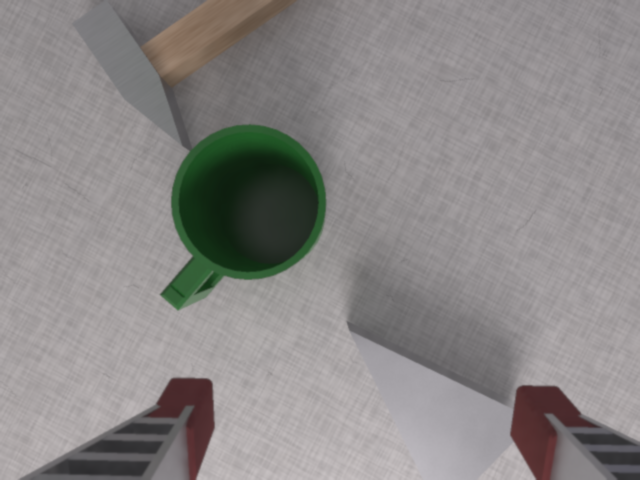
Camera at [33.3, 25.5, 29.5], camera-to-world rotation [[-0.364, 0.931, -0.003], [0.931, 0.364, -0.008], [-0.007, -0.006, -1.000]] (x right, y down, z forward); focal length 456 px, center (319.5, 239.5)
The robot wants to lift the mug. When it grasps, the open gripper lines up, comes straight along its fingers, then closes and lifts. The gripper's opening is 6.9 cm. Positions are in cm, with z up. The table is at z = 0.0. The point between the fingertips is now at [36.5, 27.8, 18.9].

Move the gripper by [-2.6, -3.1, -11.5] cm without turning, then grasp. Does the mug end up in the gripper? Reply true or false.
false

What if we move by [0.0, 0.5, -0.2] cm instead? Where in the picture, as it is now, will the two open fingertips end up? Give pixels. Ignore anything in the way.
[235, 410] and [529, 416]

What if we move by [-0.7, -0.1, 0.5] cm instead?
[214, 382] and [527, 389]
